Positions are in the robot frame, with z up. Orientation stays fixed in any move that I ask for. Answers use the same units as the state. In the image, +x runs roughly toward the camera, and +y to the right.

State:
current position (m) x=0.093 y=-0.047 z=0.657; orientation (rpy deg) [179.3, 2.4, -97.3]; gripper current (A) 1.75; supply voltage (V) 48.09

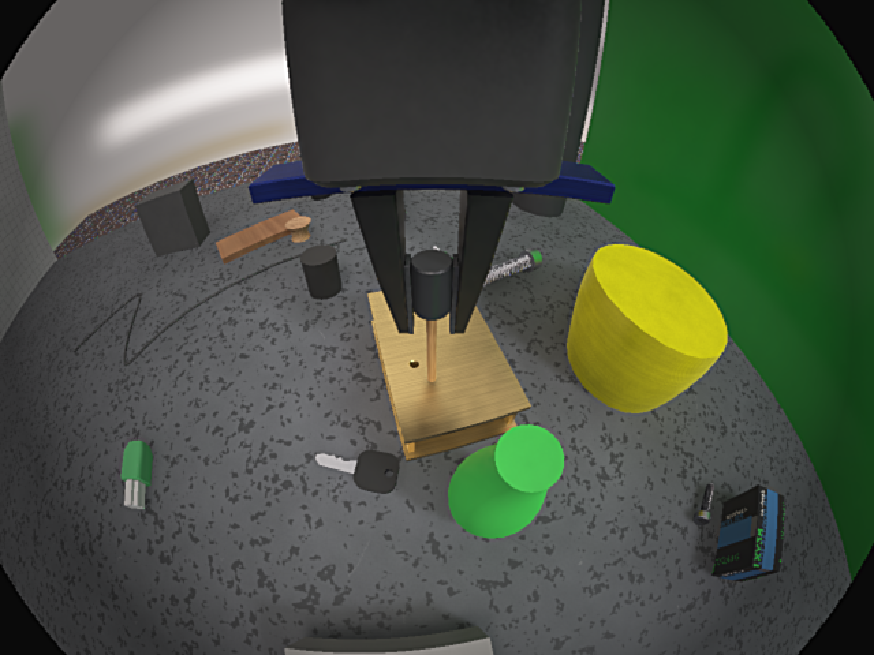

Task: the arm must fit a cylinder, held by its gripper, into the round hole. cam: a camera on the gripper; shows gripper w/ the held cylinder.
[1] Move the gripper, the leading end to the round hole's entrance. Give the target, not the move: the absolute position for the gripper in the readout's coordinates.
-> x=0.083 y=-0.054 z=0.655
